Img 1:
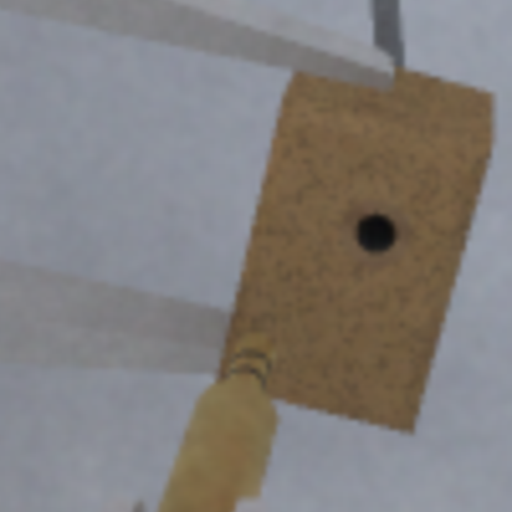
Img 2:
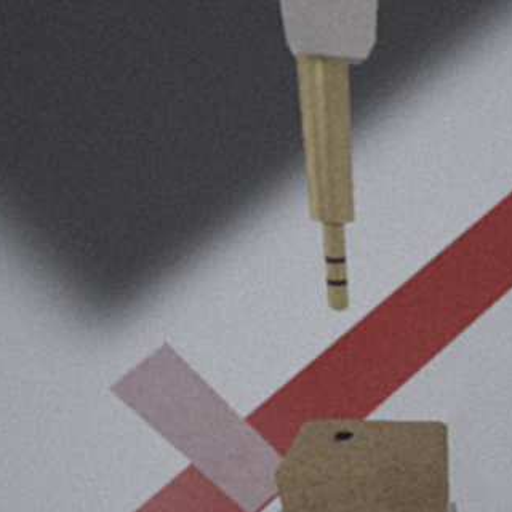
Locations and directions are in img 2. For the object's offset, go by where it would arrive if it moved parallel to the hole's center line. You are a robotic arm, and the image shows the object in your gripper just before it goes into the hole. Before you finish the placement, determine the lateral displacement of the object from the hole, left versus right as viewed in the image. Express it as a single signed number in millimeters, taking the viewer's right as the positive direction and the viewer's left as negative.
+2.1 mm
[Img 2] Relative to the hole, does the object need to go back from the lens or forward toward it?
Back from the lens, 8.6 mm.
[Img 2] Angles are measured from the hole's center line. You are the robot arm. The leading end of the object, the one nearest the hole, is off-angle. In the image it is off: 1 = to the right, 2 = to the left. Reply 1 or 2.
2
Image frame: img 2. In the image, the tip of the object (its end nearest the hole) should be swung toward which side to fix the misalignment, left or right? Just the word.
right
